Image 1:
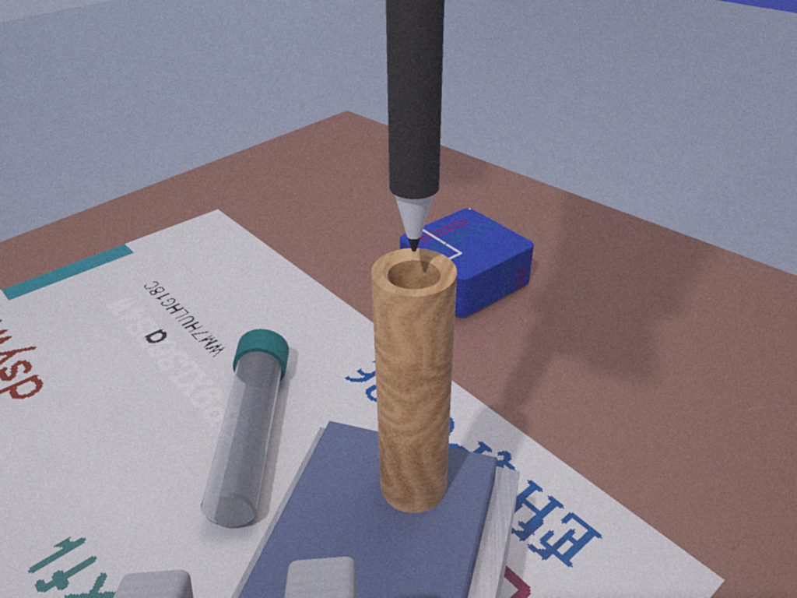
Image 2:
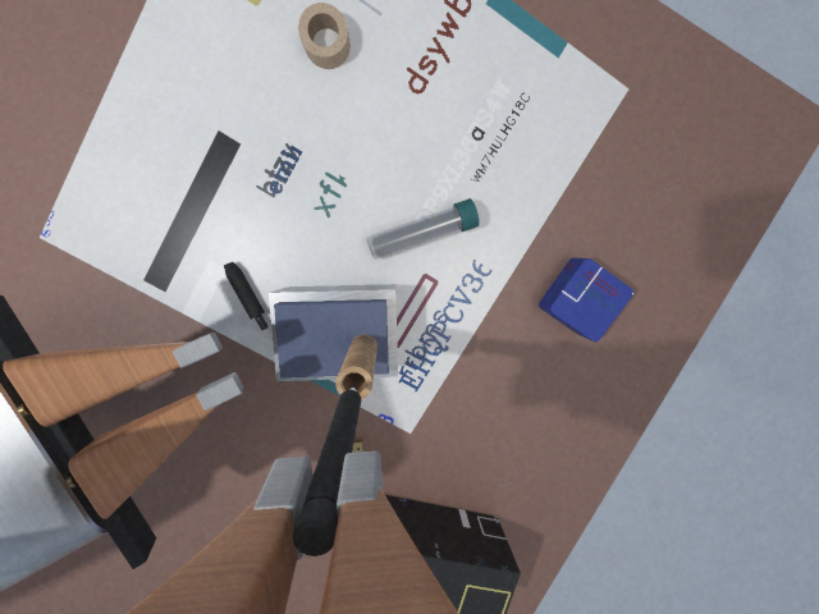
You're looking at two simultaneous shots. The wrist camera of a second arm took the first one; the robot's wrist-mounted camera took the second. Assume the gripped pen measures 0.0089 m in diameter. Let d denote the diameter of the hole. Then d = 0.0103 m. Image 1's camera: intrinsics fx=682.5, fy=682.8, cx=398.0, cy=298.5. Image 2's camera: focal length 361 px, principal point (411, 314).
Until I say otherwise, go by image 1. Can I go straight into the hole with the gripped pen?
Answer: Yes. It's lined up and straight, so push it straight in.
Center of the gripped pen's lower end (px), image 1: (413, 250)
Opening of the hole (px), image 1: (413, 271)
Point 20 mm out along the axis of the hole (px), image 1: (414, 177)
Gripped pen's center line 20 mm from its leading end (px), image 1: (414, 152)
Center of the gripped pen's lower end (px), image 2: (353, 387)
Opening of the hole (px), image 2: (354, 384)
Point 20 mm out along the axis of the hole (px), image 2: (349, 402)
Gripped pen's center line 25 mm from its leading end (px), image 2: (347, 412)
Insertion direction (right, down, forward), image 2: [-0.06, -0.17, 0.98]
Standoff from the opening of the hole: 4.6 mm
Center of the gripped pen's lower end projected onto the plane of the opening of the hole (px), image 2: (354, 384)
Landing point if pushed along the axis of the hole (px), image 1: (413, 270)
